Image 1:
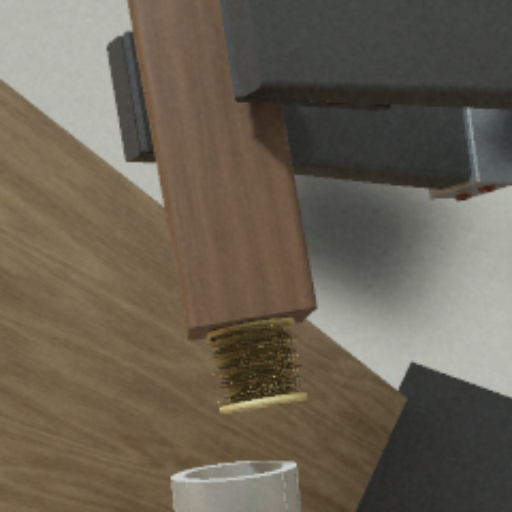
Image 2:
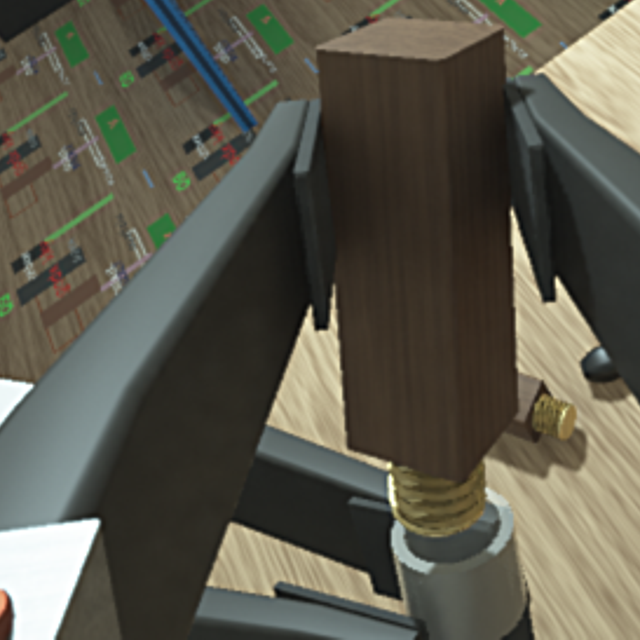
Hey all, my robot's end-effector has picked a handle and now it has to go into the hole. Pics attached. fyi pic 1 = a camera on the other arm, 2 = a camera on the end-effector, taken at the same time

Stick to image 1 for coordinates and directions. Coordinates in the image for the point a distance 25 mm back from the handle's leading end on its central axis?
[238, 263]

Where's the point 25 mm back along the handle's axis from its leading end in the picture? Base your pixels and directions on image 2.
[431, 367]

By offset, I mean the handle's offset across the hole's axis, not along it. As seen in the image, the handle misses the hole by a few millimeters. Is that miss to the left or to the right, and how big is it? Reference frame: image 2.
To the left, 1.5 mm

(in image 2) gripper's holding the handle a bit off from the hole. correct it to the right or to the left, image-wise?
to the right

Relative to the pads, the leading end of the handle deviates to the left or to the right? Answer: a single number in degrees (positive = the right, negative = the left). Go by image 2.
-3

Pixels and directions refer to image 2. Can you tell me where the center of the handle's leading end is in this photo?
[439, 505]

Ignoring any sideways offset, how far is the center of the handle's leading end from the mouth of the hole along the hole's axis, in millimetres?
10.0 mm

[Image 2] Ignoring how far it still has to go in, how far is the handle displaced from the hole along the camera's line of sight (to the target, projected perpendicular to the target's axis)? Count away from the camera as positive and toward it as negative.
-6.9 mm

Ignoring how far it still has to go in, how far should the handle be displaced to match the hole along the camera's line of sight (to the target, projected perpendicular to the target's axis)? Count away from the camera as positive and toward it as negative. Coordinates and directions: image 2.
+6.9 mm

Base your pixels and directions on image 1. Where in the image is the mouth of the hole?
[233, 470]

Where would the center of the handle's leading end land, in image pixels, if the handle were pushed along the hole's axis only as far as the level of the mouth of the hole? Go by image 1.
[270, 464]

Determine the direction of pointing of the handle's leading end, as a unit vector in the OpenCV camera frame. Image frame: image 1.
[0.17, 0.98, 0.03]

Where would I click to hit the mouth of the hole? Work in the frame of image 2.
[452, 527]

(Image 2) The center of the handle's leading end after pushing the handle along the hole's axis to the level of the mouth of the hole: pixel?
[449, 557]

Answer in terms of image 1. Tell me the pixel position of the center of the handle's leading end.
[264, 406]

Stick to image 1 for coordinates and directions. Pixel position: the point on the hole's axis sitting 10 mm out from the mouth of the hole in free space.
[227, 412]

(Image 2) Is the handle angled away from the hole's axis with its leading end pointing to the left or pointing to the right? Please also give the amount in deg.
7 deg left

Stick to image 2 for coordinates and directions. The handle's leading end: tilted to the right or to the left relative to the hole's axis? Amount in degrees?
7 deg left
